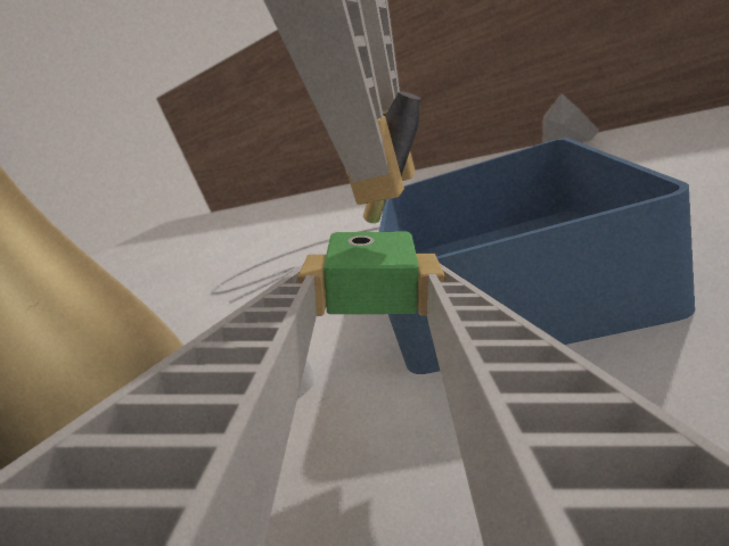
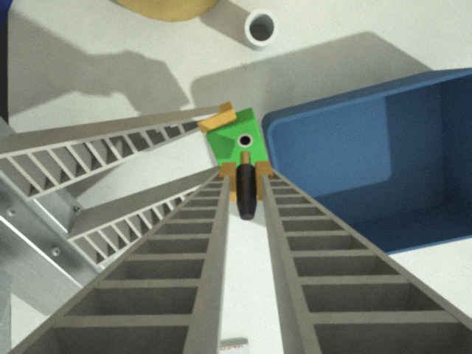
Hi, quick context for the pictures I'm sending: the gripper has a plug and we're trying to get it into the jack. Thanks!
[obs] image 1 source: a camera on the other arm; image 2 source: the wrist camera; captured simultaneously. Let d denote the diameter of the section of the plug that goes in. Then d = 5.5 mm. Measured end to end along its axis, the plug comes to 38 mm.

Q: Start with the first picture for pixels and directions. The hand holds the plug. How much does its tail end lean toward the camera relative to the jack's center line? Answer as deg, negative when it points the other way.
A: 7
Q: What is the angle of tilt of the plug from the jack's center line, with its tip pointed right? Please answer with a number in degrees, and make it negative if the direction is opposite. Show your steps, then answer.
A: Tip at (370, 220)
30 mm back along its center line: (400, 126)
If it were straight, that would be at (369, 119)
The difference has a component of 29.8 px right
At about 3.59 px/mm, that's 29.8 / 3.59 = 8.3 mm
Its tail end leans asin(8.3 / 30) = 16° that way, so its tip points left
Answer: -16
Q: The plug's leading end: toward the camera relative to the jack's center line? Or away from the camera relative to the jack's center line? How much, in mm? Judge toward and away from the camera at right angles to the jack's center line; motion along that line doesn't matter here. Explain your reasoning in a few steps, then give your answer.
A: The first picture: tip at (370, 220), jack at (360, 240)
The second picture: tip at (245, 153), jack at (245, 140)
Let g be the gap along the axis, d the offset away from the first picture's camera, and s the offset to the right in the first picture
s ≈ 3.1 mm
In the first picture it looks 6.2 mm out along the axis: 0.93 g + 0.37 d = 6.2
In the second picture it looks -0.8 mm across the axis (right is positive): 0.98 d + 0.21 s = -0.8
Solving: g = 7.3 mm, d = -1.5 mm
Answer: Toward, 1.5 mm
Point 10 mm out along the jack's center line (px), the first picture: (360, 211)
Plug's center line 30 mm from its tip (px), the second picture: (246, 201)
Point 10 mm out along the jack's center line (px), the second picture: (246, 149)
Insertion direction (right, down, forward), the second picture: [-0.03, -0.59, 0.81]
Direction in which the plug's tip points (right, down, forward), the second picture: [0.00, -0.80, 0.59]
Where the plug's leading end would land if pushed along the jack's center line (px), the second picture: (244, 146)
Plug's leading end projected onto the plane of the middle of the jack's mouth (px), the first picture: (370, 242)
